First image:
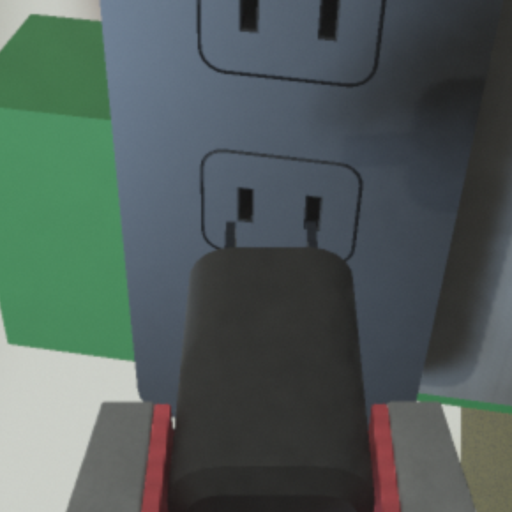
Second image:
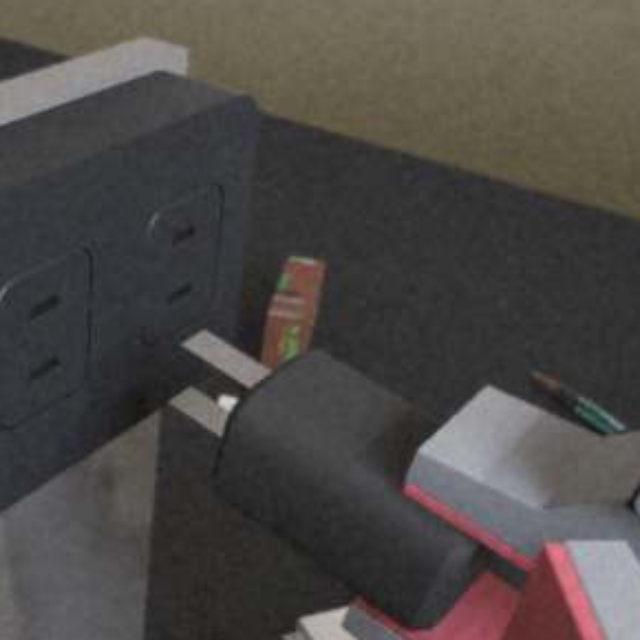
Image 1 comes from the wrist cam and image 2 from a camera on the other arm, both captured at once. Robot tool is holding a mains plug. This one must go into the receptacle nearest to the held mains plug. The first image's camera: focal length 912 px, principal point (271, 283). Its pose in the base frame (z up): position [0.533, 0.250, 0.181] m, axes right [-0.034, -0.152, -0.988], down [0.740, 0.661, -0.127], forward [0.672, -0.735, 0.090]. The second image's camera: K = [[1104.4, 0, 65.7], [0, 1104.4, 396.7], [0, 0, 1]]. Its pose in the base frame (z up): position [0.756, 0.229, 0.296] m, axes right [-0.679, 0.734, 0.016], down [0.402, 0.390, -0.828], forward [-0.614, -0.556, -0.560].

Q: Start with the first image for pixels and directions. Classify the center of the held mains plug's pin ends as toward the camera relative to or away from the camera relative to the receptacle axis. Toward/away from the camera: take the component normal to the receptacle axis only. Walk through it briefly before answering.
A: The first image: leading end at (271, 235), receptacle at (279, 209)
The second image: leading end at (183, 368), receptacle at (45, 339)
Let g be the gap along the axis, d the offset away from the first image's camera, and s the offset to the right in the first image
s ≈ -0.3 mm
In the first image it looks 4.4 mm out along the axis: 0.62 g + 0.79 d = 4.4
In the second image it looks 23.2 mm out along the axis: 0.81 g - 0.5 d + 0.31 s = 23.2
Solving: g = 21.7 mm, d = -11.5 mm
Final answer: Toward
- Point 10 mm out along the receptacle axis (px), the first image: (271, 243)
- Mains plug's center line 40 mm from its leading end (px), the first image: (271, 434)
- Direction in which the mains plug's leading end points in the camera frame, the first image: [0.00, -0.67, 0.74]
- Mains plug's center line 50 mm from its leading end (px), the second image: (441, 535)
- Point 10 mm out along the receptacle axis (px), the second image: (88, 361)
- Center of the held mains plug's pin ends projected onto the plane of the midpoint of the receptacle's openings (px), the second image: (88, 323)
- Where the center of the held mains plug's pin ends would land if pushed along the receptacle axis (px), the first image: (289, 159)
